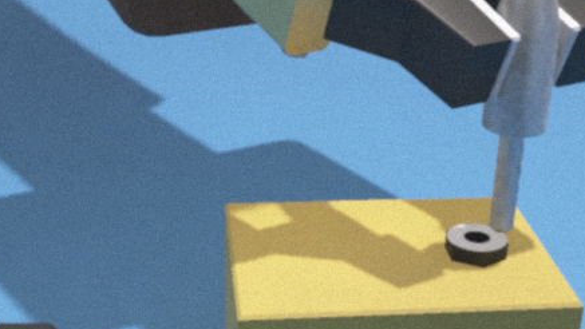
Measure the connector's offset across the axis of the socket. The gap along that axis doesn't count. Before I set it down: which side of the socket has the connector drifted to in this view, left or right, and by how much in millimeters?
Right, 4 millimeters

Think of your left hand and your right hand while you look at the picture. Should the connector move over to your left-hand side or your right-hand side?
It should move over to the left-hand side.

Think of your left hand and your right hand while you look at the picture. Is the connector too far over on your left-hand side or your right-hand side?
It's too far over on the right-hand side.
